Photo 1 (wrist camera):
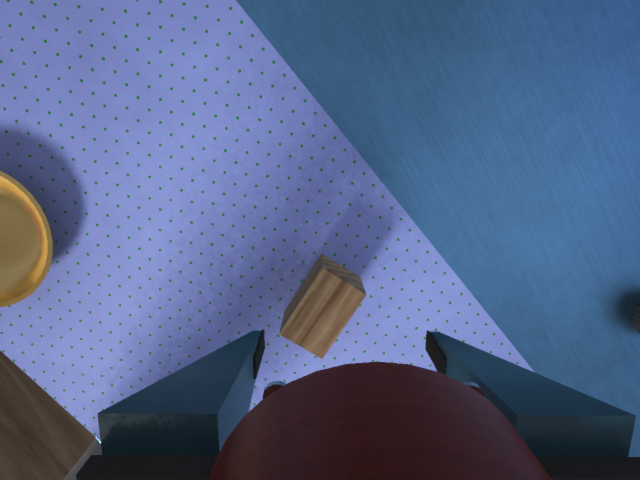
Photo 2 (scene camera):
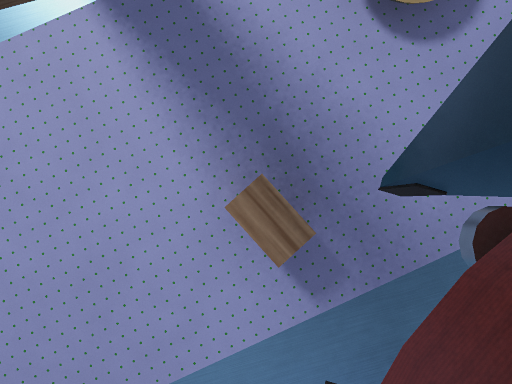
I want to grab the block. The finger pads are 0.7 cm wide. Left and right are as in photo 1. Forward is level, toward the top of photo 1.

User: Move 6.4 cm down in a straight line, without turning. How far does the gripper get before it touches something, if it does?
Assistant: All the way
